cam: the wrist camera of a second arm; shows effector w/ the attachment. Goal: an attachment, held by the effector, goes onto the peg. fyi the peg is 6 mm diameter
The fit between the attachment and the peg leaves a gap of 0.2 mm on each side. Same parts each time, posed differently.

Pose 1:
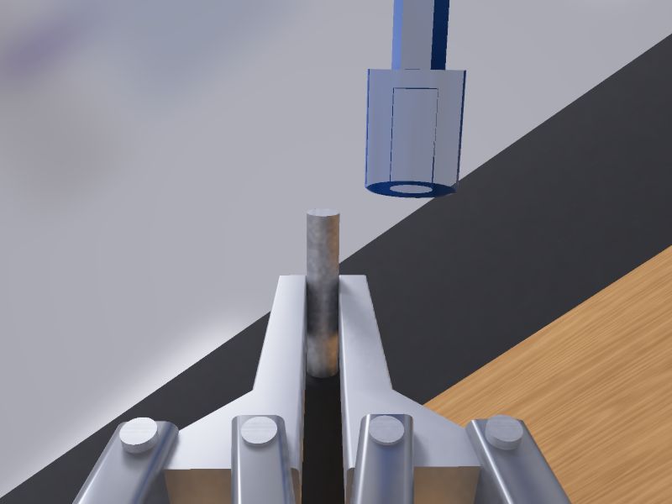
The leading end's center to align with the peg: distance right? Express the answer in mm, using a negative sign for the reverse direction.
-14.3

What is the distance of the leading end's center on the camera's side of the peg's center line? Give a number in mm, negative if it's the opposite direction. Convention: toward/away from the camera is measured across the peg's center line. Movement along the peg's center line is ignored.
15.6

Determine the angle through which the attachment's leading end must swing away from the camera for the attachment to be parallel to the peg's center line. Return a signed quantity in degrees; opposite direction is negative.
0

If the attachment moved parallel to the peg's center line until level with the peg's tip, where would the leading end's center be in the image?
(408, 237)

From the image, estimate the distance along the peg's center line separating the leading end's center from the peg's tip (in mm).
7.6

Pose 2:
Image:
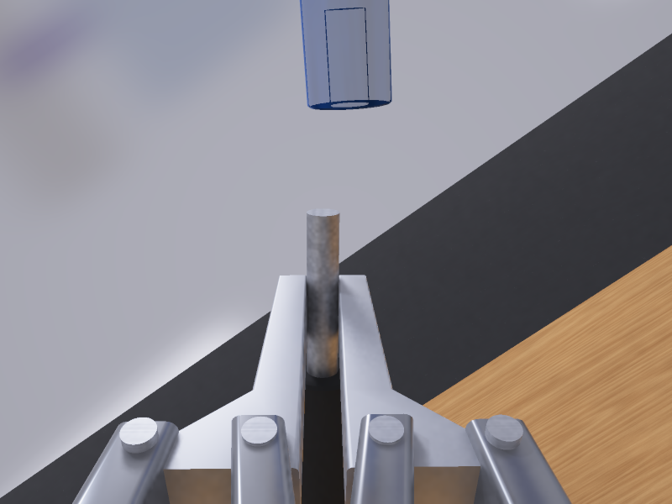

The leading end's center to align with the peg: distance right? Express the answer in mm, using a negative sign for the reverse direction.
-4.4

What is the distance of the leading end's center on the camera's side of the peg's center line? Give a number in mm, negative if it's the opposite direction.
4.0

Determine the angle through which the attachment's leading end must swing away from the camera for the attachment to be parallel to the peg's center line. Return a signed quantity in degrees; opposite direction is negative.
-3

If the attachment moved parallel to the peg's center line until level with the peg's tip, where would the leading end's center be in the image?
(347, 217)

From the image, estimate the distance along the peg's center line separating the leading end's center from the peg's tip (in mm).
19.1

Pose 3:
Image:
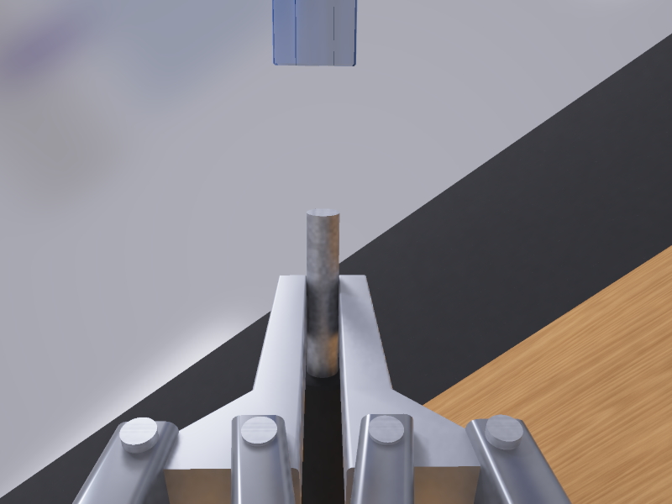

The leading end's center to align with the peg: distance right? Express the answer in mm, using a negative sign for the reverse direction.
1.5

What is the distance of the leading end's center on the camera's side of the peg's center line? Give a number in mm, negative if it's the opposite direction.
-0.4

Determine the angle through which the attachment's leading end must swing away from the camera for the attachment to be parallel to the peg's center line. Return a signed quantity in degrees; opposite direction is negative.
0

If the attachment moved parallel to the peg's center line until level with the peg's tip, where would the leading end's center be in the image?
(314, 211)

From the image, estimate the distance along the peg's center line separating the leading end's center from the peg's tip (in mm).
25.2

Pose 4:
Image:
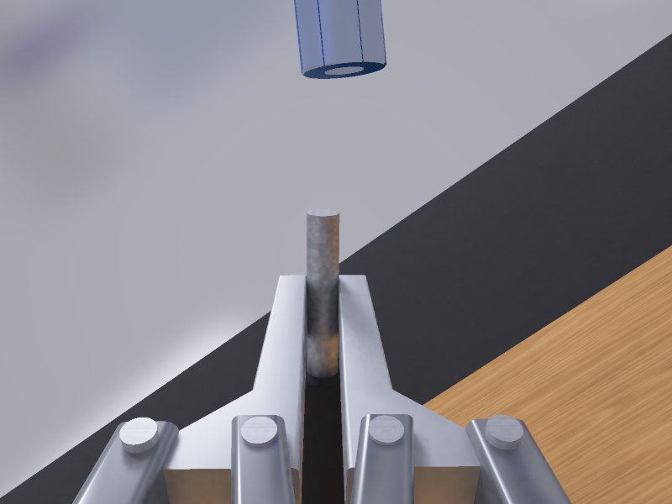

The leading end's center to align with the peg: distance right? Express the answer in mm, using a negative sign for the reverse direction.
-3.4

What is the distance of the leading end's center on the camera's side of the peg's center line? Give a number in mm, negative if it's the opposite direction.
3.6

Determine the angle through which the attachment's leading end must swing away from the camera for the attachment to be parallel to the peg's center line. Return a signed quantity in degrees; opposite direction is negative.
10

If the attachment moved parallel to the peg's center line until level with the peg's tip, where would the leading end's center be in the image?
(342, 217)

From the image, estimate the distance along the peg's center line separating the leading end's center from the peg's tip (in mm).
24.5

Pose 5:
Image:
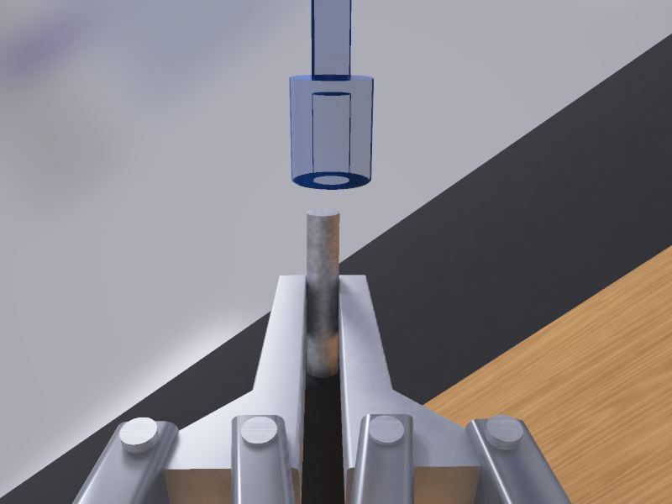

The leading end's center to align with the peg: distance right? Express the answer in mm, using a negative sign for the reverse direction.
-1.4

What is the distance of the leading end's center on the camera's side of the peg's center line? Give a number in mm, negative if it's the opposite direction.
1.8

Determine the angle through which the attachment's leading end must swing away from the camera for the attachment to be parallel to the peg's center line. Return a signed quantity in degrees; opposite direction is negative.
-3

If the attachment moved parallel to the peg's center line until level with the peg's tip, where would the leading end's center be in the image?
(331, 214)

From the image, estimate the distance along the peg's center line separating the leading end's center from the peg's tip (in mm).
6.2
